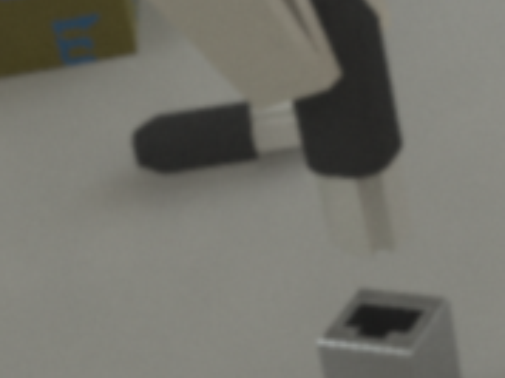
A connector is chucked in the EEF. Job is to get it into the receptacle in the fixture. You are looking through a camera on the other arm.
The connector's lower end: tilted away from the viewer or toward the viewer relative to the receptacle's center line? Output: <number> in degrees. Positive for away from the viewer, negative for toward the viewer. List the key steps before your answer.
Lower end at [372, 237]
30 mm back along its center line: [337, 71]
If it were straight, that would be at [342, 67]
The difference has a component of 3.3 px toward the viewer
At about 2.64 px/mm, that's 3.3 / 2.64 = 1.2 mm
Its top leans asin(1.2 / 30) = 2° that way, so its lower end points away from the viewer
Answer: 2

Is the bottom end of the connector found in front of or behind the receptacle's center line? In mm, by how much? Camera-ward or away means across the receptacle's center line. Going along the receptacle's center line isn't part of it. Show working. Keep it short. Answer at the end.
Lower end at [372, 237], receptacle at [384, 318]
Gap along the axis ≈ 15.9 mm
Pushed straight in, it lands at [386, 320]
Its miss has a component of 2.1 px toward the viewer
Scale that way ≈ 3.33 px/mm
Offset = 2.1 / 3.33 = 0.6 mm
Answer: 0.6 mm in front

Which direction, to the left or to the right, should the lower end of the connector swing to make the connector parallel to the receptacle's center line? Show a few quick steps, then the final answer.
Lower end at [372, 237]
30 mm back along its center line: [337, 71]
If it were straight, that would be at [342, 67]
The difference has a component of 5.3 px to the left
At about 6.72 px/mm, that's 5.3 / 6.72 = 0.8 mm
Its top leans asin(0.8 / 30) = 2° that way, so its lower end points to the right
Answer: left

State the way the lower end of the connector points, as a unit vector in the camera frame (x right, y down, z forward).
[0.11, 0.86, 0.50]

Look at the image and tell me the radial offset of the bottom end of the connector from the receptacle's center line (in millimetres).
0.7

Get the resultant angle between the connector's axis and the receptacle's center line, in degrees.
3
